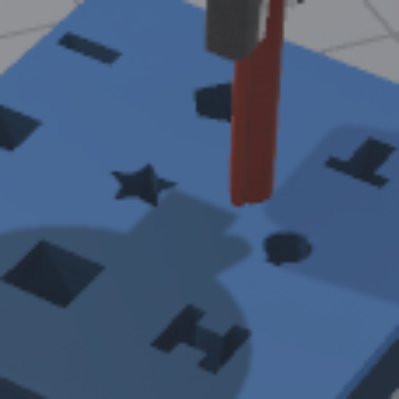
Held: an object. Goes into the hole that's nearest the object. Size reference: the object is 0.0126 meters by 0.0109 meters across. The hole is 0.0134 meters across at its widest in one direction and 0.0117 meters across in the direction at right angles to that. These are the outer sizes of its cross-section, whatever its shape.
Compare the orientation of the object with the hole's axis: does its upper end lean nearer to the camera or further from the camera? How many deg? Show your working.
If it were straight, the object would be seen about 52° from end-on
It's seen about 49° from end-on
Its upper end leans 52 - 49 = 3° nearer to the camera, so its bottom points further from the camera
So: nearer, 3°

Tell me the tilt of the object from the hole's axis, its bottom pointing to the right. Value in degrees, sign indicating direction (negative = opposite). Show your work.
Bottom at [251, 188]
30 mm back along its center line: [256, 90]
If it were straight, that would be at [262, 87]
The difference has a component of 5.2 px to the left
At about 4.31 px/mm, that's 5.2 / 4.31 = 1.2 mm
Its upper end leans asin(1.2 / 30) = 2° that way, so its bottom points to the right
So: 2

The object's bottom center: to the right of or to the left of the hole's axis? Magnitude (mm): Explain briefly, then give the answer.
Bottom at [251, 188], hole at [287, 245]
Gap along the axis ≈ 15.7 mm
Pushed straight in, it lands at [245, 239]
Its miss has a component of 42.4 px to the left
Scale that way ≈ 4.09 px/mm
Offset = 42.4 / 4.09 = 10.4 mm
So: left, 10.4 mm
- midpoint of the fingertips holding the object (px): [260, 17]
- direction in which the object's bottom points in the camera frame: [0.04, 0.64, 0.77]
